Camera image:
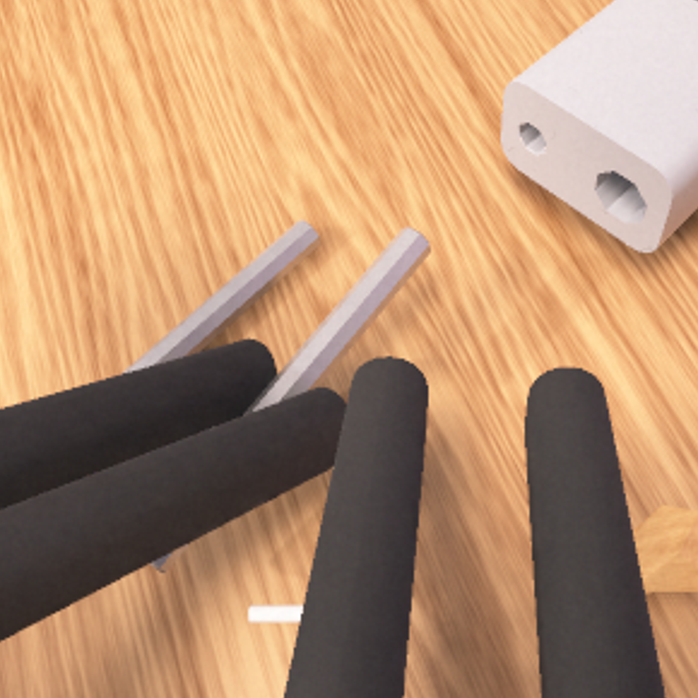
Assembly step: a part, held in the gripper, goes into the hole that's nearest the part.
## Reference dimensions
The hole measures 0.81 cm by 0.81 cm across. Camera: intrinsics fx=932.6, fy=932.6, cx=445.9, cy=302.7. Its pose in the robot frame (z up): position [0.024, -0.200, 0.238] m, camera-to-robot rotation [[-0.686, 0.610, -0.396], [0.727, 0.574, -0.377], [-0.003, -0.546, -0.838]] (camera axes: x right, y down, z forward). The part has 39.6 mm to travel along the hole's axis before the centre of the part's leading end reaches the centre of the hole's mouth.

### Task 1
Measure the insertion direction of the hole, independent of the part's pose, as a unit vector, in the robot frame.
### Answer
[-1.00, 0.00, 0.00]

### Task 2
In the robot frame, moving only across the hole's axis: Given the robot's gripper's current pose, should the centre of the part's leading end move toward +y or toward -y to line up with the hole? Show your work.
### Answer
Move toward the bottom of the picture ≈ -0.8 mm, along [0.00, 0.88, -0.48]
Move further from the camera ≈ 0.6 mm, along [0.00, -0.48, -0.88]
y: -0.8 × 0.88 + 0.6 × -0.48 = -1.0 mm
Answer: -y

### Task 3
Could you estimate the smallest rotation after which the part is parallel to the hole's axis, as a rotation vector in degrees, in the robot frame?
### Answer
[0, -6, -7]

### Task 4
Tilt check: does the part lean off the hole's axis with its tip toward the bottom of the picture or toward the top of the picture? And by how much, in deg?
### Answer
9 degrees up

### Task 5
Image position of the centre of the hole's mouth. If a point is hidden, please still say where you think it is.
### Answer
(532, 139)

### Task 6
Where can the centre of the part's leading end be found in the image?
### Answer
(418, 238)

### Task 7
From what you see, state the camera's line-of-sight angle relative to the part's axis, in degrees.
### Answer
68

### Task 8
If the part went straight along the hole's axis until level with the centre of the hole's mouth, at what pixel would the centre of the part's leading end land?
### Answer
(535, 140)

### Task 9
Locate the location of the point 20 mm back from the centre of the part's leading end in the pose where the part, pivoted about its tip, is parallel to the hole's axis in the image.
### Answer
(351, 293)
